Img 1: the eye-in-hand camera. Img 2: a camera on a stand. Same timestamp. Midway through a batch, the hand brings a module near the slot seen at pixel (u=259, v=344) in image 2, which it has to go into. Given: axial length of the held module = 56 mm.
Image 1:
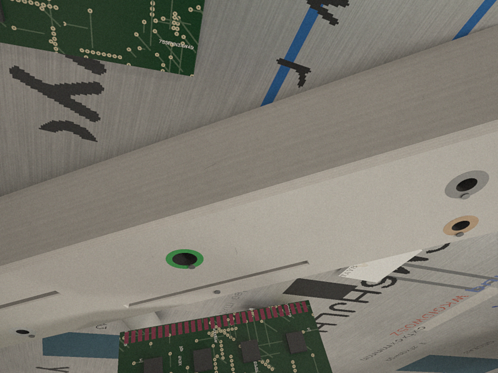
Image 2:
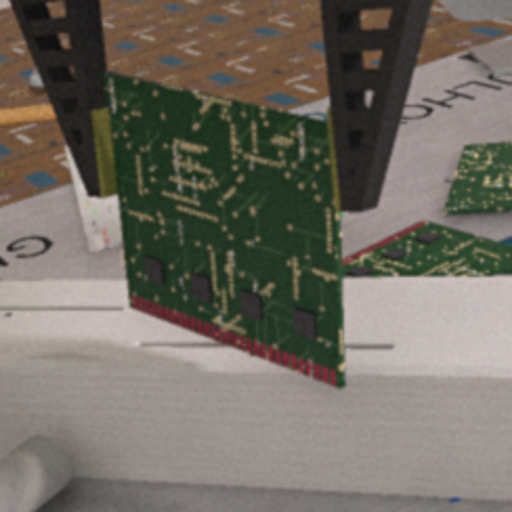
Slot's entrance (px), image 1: (211, 285)
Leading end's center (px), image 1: (217, 316)
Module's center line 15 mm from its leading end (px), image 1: (224, 365)
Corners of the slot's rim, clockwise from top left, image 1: (126, 305), (304, 261), (306, 264), (130, 307)
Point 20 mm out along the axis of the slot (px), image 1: (212, 354)
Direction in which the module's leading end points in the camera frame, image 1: [-0.19, -0.70, 0.69]
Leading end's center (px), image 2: (230, 345)
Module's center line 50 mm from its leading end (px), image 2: (215, 126)
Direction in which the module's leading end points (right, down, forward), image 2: [0.06, 0.91, 0.41]
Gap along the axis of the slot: 5 mm
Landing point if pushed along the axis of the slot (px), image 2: (235, 367)
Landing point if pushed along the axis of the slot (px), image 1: (217, 300)
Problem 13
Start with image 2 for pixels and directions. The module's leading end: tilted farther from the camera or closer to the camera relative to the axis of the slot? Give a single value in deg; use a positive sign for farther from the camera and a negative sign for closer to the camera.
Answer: 3
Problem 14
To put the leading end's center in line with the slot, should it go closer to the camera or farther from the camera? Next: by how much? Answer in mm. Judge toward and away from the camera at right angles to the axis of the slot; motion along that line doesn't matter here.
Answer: Farther, 8 mm
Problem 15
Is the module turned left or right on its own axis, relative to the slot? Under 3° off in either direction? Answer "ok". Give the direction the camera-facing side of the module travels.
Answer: Left
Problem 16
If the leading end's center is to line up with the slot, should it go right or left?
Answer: Right
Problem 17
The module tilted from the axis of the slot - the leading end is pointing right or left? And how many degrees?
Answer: Left, 6°
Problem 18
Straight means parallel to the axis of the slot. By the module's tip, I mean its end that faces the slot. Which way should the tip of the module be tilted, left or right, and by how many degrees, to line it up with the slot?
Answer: Right, 6 degrees
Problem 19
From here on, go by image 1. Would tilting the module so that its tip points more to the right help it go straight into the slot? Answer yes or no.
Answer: yes
